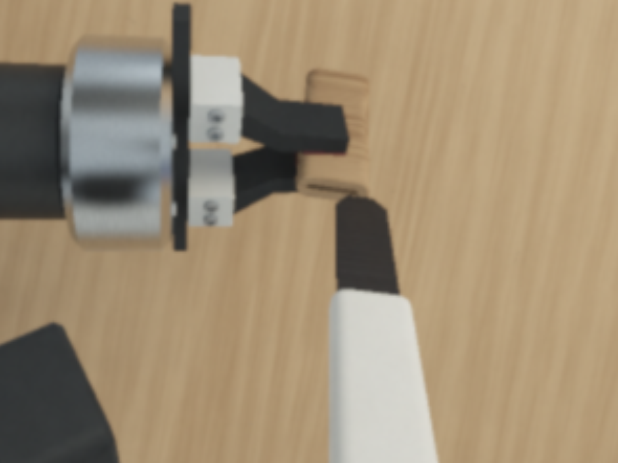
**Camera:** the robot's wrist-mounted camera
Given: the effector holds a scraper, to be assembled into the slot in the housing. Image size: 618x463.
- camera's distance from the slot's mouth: 25.1 cm
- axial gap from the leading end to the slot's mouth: 11.5 mm
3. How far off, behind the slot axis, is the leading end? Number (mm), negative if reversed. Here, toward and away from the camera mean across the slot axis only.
-8.8
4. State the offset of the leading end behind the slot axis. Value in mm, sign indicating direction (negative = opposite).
-8.8
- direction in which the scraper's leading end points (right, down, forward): [0.05, -0.46, 0.89]
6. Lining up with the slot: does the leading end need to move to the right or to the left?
left
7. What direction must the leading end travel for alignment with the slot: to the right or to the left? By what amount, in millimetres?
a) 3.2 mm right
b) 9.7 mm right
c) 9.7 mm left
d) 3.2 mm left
c
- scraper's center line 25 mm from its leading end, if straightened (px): (359, 255)
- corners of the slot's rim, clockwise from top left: (307, 184), (357, 191), (356, 196), (306, 189)
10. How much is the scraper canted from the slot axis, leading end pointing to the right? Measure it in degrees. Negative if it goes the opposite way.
-2
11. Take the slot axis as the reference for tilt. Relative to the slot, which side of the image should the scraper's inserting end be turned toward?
Right
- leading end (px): (359, 197)
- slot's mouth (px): (332, 190)
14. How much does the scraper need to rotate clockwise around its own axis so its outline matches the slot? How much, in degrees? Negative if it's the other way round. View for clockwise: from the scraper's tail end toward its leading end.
1
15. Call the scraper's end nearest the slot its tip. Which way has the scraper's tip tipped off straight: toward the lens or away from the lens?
Away from the lens, by 19°.
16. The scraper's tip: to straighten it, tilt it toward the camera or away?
Toward, by 19°.
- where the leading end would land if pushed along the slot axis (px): (360, 173)
